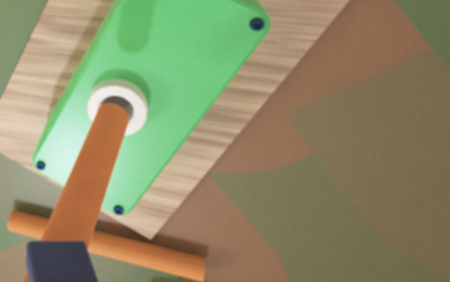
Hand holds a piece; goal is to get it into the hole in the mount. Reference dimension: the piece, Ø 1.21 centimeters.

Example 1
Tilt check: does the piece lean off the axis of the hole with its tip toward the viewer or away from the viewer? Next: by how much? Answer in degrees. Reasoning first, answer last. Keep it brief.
If it were straight, the piece would be seen about 31° from end-on
It's seen about 35° from end-on
Its rear end leans 35 - 31 = 4° away from the viewer, so its tip points toward the viewer
So: Toward, 4°
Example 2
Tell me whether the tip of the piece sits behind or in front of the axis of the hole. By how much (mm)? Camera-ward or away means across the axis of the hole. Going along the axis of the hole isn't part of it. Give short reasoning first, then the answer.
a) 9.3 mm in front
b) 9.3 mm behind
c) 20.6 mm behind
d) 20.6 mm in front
Tip at [112, 117], hole at [116, 111]
Gap along the axis ≈ 20.8 mm
Pushed straight in, it lands at [116, 91]
Its miss has a component of 19.3 px toward the viewer
Scale that way ≈ 2.07 px/mm
Offset = 19.3 / 2.07 = 9.3 mm
So: a
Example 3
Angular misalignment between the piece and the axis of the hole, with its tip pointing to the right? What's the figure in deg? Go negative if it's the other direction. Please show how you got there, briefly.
Tip at [112, 117]
50 mm back along its center line: [77, 208]
If it were straight, that would be at [97, 205]
The difference has a component of 19.7 px to the left
At about 3.63 px/mm, that's 19.7 / 3.63 = 5.4 mm
Its rear end leans asin(5.4 / 50) = 6° that way, so its tip points to the right
So: 6
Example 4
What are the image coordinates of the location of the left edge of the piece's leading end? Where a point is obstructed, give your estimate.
[96, 112]
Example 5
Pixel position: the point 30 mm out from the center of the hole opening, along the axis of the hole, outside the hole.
[110, 151]
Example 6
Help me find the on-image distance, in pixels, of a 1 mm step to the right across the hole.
2.5
